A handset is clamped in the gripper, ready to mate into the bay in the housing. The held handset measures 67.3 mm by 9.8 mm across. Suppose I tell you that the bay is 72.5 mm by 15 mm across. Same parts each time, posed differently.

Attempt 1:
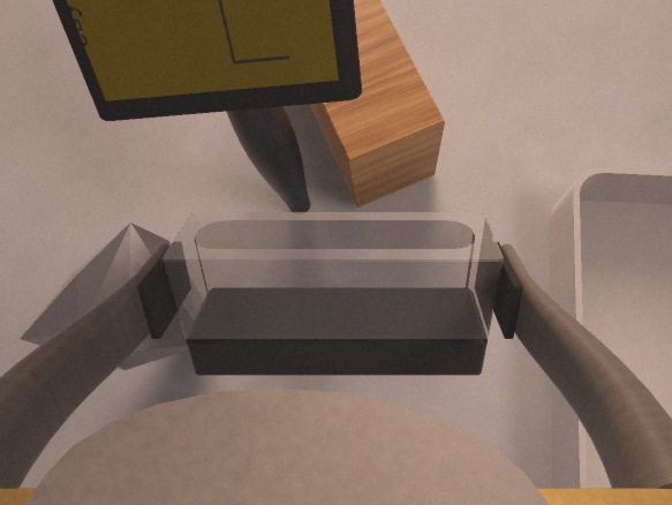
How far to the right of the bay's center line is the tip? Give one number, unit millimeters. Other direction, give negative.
-23.0
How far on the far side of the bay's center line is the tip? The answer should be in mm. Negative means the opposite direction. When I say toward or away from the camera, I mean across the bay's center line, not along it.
20.4
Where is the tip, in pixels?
x=230, y=106
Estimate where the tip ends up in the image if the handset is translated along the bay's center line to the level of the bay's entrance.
x=246, y=206

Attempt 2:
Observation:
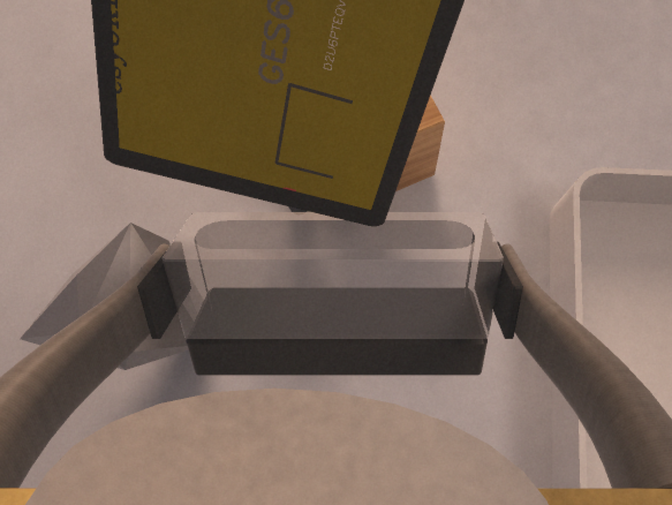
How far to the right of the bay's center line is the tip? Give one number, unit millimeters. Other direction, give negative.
-19.5
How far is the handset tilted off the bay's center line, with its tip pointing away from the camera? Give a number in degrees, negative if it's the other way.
8
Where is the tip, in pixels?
x=252, y=188
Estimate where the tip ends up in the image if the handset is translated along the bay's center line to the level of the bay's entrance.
x=259, y=235

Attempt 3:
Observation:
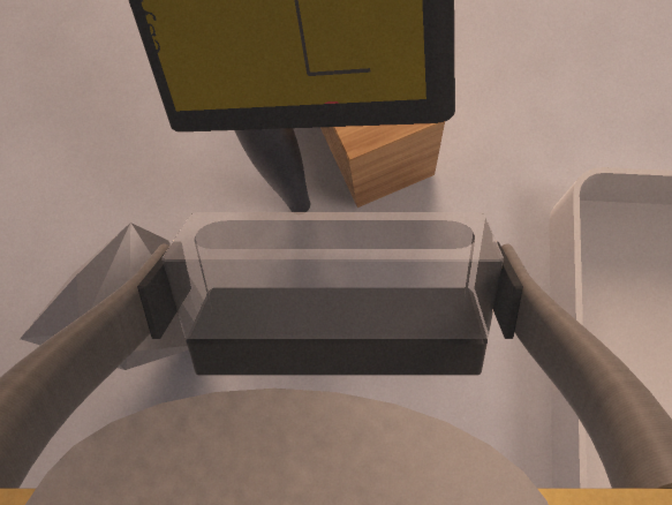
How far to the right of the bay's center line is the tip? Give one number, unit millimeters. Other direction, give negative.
-5.8
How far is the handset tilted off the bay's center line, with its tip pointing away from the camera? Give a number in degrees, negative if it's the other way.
-2
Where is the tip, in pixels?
x=304, y=122
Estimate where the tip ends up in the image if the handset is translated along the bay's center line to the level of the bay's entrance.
x=312, y=234

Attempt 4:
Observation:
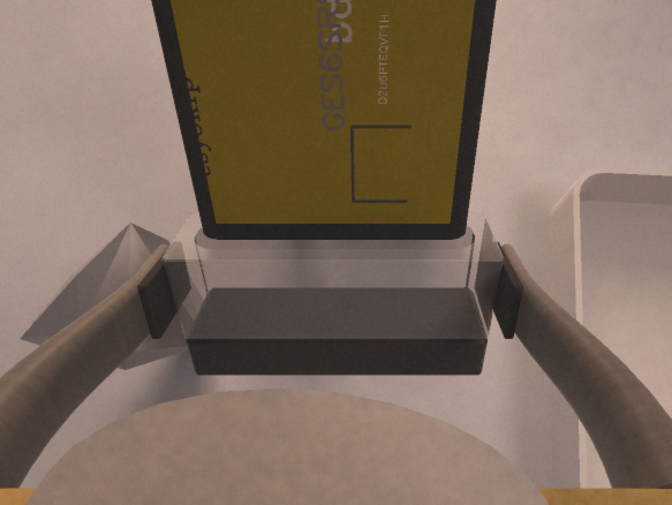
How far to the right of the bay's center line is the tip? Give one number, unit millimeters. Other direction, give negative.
0.0
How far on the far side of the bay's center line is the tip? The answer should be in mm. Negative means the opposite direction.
0.0
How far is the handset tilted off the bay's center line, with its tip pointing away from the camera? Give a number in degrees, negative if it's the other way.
0
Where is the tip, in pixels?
x=335, y=231
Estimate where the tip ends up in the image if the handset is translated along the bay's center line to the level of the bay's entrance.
x=335, y=234

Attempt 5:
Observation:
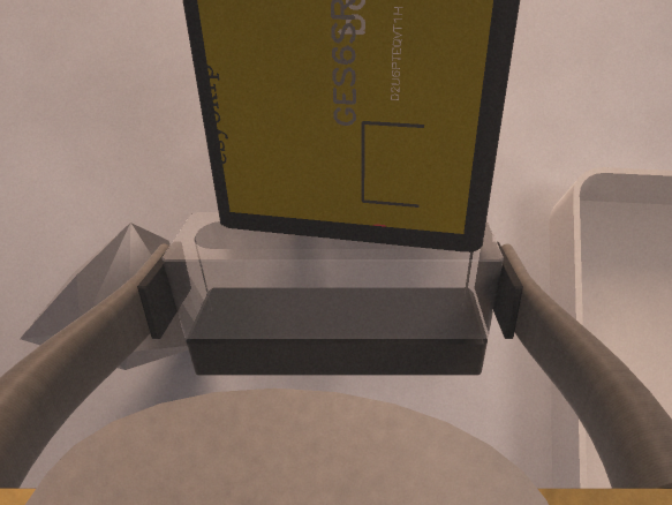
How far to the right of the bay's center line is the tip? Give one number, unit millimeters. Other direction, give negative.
3.1
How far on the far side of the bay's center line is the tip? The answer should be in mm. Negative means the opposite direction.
-3.0
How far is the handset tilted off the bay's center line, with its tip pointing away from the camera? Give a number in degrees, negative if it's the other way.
-3
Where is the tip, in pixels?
x=347, y=232
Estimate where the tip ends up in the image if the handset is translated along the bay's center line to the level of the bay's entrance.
x=347, y=239

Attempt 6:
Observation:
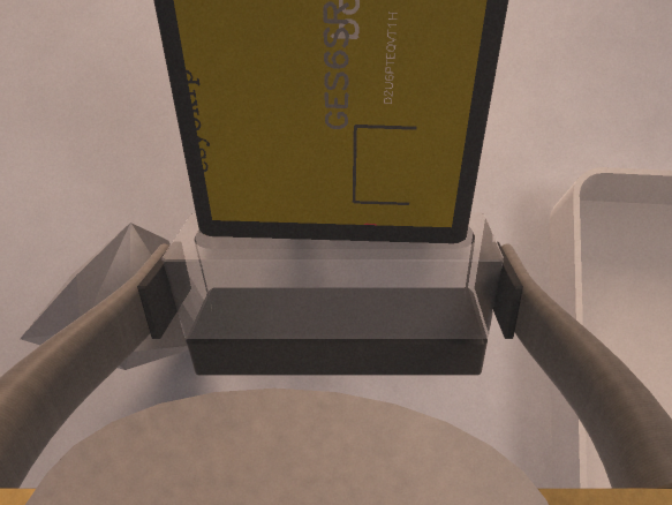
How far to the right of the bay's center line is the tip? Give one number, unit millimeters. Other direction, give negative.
-0.3
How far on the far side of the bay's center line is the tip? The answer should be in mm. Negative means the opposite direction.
-2.2
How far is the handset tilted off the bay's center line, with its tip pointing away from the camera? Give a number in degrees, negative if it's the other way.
1
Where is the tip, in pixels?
x=333, y=231
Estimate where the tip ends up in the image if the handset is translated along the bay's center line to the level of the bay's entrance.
x=334, y=238
